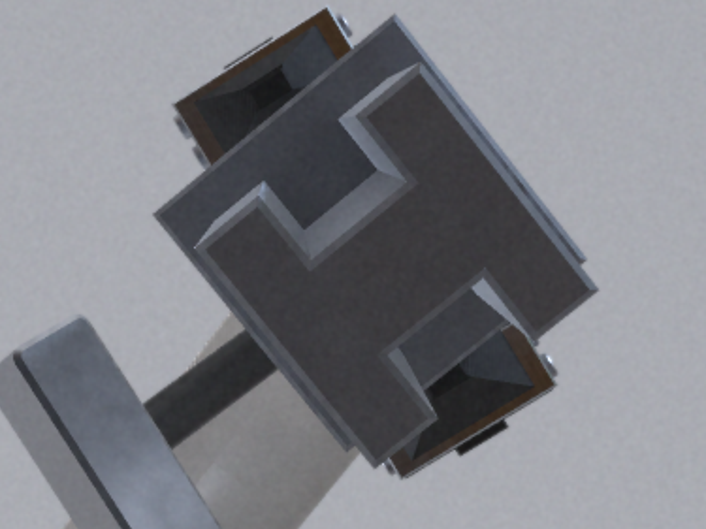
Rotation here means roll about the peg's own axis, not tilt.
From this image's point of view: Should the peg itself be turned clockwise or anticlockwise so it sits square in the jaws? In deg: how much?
7° clockwise
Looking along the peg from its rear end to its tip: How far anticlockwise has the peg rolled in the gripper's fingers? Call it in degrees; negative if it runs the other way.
-7
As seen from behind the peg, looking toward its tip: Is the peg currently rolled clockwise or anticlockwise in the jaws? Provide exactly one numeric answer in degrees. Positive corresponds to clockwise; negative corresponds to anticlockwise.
7
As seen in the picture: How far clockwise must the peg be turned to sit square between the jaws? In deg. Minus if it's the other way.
7
